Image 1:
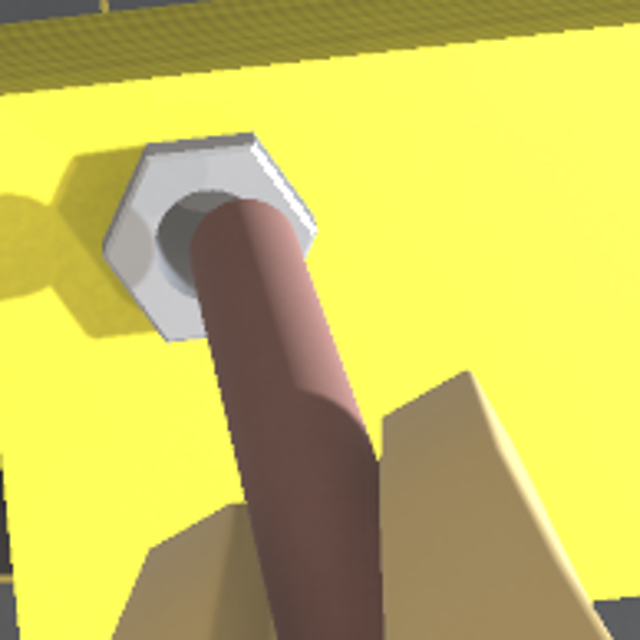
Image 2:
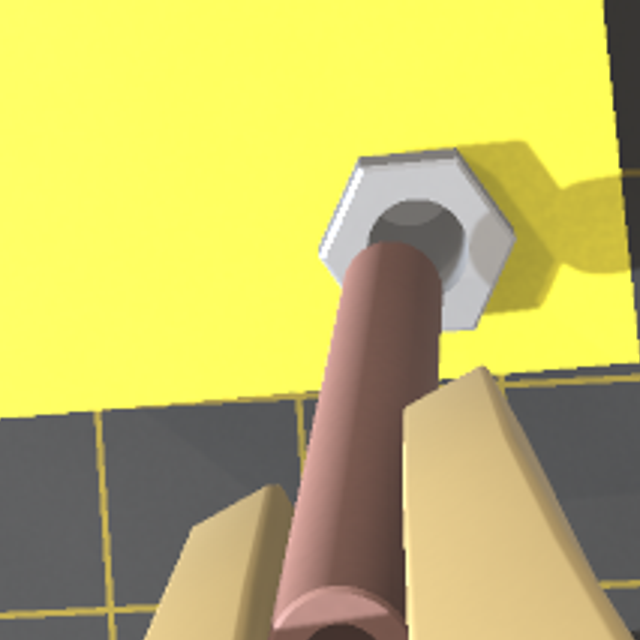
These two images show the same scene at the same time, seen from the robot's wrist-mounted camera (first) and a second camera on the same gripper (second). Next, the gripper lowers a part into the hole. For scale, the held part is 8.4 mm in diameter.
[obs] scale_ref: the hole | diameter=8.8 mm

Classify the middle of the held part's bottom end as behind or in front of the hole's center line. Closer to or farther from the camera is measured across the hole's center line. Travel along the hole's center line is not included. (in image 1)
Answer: in front
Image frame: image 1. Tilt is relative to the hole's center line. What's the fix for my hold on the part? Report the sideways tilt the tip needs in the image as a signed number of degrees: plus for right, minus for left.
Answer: 4°
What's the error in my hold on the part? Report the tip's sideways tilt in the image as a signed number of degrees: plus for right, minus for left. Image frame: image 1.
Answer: -4°
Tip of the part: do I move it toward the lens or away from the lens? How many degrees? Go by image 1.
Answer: Away from the lens, 2°
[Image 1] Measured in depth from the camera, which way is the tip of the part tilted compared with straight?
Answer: Toward the camera
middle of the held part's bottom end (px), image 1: (243, 253)
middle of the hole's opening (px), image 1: (210, 245)
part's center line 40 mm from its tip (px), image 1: (330, 542)
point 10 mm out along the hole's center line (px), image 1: (214, 296)
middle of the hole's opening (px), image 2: (417, 249)
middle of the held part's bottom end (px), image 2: (392, 292)
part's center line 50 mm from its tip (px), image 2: (354, 581)
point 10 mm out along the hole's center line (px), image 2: (423, 292)
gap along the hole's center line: 5.8 mm
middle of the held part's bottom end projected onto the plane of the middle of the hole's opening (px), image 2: (390, 267)
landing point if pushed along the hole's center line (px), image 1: (240, 225)
